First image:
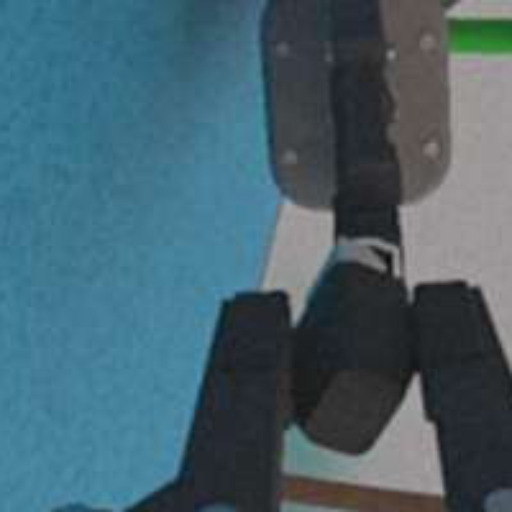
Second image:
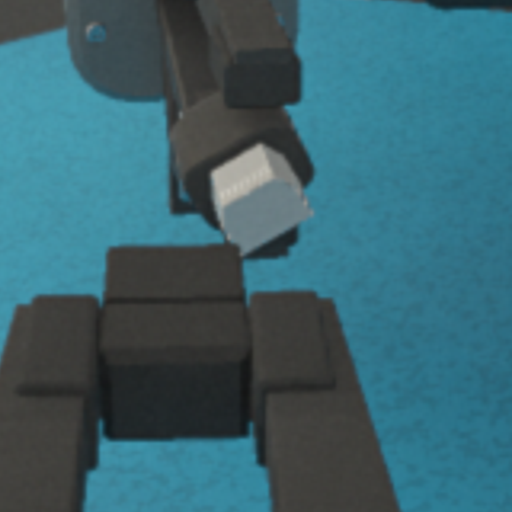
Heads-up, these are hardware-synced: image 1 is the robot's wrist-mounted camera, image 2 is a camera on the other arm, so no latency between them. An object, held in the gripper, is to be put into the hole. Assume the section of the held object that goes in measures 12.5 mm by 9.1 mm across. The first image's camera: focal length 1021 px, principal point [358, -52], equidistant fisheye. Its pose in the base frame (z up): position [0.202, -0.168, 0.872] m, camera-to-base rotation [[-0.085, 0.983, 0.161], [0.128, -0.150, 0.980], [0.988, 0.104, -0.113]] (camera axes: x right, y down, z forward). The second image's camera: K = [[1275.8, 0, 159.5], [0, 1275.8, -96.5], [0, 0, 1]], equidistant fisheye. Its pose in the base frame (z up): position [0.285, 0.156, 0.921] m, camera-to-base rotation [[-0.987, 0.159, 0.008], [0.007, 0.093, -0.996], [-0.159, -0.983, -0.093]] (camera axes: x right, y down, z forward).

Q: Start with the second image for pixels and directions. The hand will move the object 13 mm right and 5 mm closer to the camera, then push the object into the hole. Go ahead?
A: Not yet. That move goes the wrong way. Tilt the object's tail end 6° right, pivoting on its tip. Twist it 29° counterclockwise, as seen from its tail end. Move the object 13 mm left and 5 mm closer to the camera. Then guide it straight in.
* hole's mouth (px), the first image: [370, 274]
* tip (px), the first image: [347, 275]
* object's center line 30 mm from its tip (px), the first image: [352, 388]
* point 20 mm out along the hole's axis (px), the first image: [375, 324]
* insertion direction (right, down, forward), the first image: [-0.03, -0.13, 0.99]
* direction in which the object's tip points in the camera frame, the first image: [-0.03, -0.23, 0.97]
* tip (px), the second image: [262, 214]
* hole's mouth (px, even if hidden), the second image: [174, 288]
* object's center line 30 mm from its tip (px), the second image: [232, 130]
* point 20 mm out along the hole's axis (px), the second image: [173, 213]
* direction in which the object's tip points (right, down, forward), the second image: [0.10, 0.25, -0.96]
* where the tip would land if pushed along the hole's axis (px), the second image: [277, 313]
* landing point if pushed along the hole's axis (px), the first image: [344, 213]
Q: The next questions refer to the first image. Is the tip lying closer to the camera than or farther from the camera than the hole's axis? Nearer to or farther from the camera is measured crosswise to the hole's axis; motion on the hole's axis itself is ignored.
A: closer
